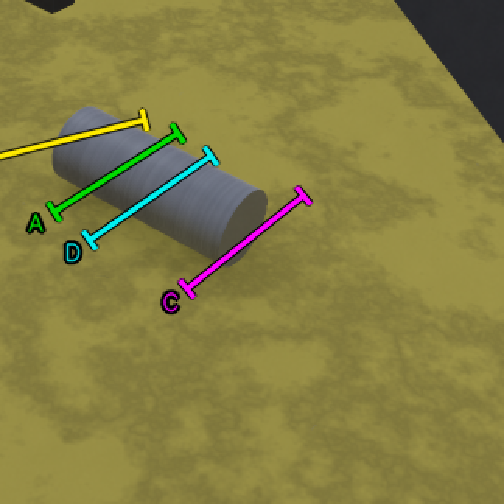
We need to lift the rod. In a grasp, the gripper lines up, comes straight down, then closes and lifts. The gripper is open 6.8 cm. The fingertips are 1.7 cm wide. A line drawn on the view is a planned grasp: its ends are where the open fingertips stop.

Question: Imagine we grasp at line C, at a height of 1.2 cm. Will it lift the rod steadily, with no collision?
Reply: Yes
